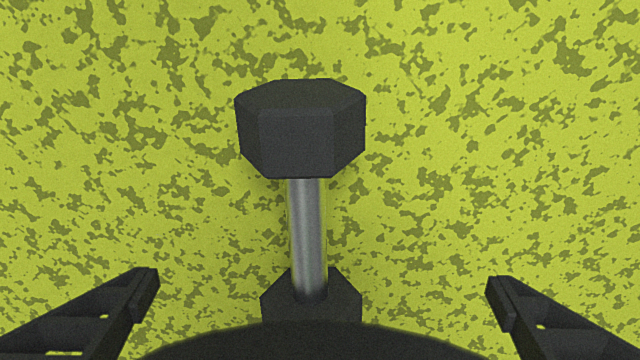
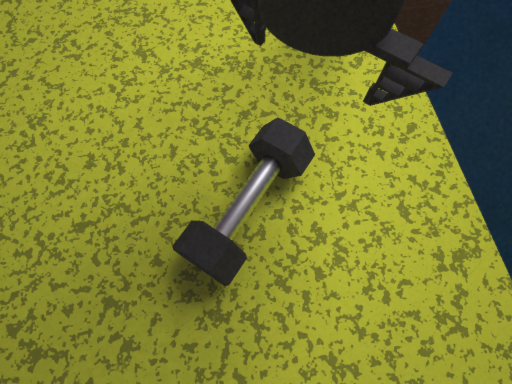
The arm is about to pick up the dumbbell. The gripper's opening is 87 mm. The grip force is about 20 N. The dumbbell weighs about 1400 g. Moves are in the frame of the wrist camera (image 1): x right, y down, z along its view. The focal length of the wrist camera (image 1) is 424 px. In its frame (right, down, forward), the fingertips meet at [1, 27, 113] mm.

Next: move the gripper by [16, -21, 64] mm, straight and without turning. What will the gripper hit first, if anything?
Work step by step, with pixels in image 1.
Path of the gripper's tip: [322, 280] to [359, 193]
Height above the table: 158 mm to 91 mm
Nothing is in the way.
Answer: Nothing
